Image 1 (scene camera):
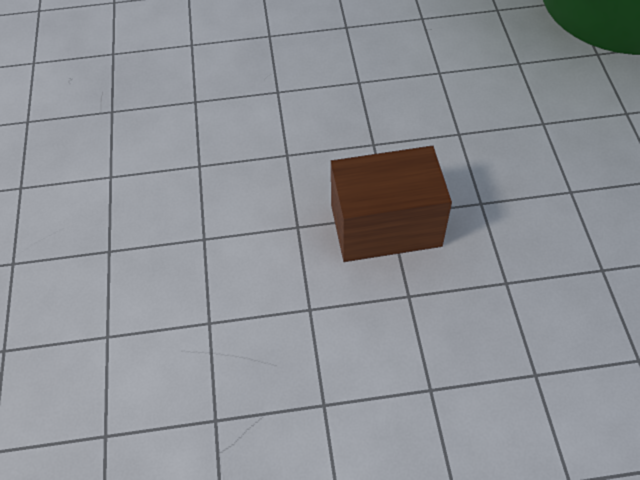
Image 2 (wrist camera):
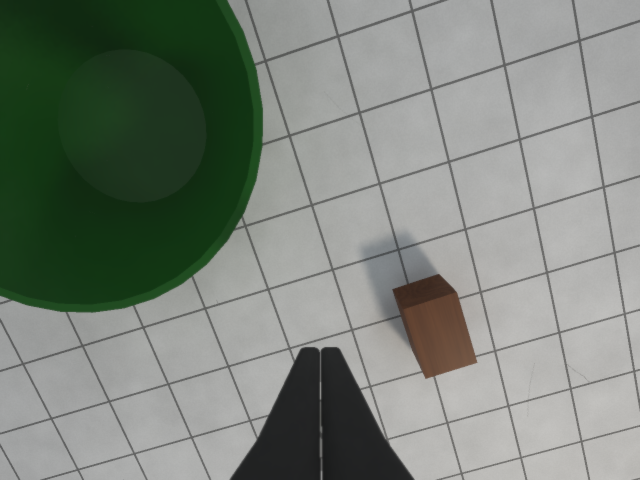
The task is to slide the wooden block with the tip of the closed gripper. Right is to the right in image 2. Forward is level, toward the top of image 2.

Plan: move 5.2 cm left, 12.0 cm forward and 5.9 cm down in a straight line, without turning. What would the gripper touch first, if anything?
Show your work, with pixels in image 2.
Path of the gripper's tip: [320, 357] to [193, 17]
Height above the table: 9.6 cm to 3.7 cm
After 7.6 cm, a finger hits the bowl at [255, 148].
Answer: The bowl
